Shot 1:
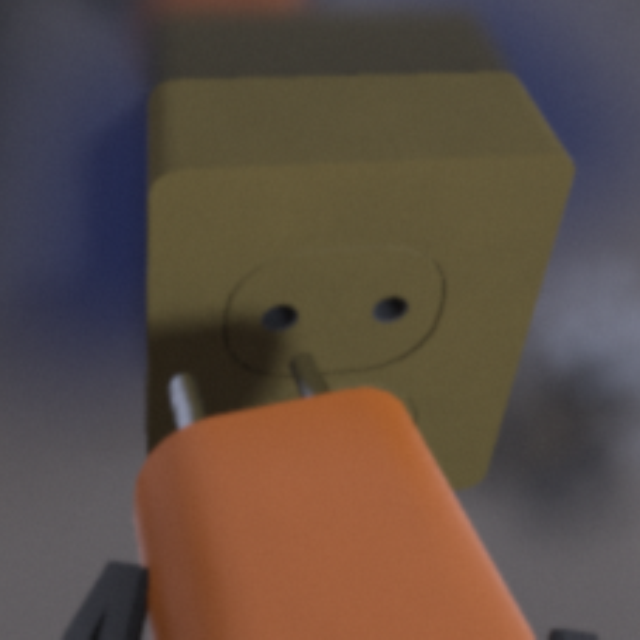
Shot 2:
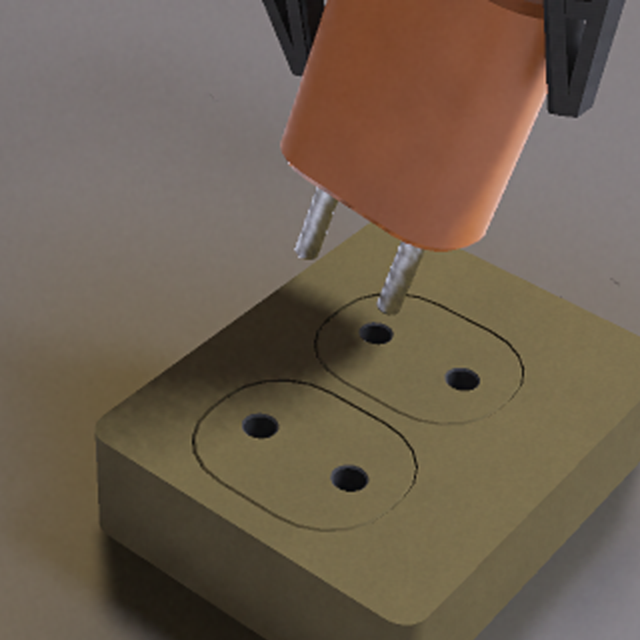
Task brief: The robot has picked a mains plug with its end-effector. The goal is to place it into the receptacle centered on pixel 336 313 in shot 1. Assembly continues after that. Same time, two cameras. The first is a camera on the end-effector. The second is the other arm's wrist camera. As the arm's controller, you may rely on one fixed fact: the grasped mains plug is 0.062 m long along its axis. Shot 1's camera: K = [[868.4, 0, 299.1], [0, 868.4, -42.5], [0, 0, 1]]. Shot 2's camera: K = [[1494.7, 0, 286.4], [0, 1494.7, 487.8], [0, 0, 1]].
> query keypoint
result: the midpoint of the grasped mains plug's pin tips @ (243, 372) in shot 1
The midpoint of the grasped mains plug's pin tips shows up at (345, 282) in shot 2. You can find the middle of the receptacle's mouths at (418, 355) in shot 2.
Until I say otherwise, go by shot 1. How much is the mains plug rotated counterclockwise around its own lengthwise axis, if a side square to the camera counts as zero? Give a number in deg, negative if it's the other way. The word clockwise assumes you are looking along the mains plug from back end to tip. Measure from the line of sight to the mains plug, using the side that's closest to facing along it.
-17
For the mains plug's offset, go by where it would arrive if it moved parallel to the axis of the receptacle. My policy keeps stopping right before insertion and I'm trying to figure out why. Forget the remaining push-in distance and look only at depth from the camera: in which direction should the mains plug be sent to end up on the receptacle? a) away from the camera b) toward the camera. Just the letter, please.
a
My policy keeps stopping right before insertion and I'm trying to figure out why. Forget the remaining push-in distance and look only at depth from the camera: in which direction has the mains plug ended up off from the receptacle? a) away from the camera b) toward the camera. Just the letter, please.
b
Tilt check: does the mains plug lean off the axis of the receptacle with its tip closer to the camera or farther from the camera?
Farther
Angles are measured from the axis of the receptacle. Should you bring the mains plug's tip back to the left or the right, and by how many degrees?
The right, 10°
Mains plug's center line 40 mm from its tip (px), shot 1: (327, 614)
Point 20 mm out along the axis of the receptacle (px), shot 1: (362, 424)
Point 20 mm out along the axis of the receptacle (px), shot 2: (432, 265)
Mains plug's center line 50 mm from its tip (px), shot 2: (444, 24)
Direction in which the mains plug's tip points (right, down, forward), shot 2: [-0.29, 0.74, 0.61]
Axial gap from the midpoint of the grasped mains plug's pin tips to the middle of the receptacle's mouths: 8.7 mm
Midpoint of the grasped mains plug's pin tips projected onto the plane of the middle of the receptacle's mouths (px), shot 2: (342, 320)
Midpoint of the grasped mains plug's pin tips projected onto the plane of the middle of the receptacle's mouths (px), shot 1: (237, 326)
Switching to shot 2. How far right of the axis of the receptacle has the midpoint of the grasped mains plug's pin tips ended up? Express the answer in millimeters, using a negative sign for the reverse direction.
-14.7
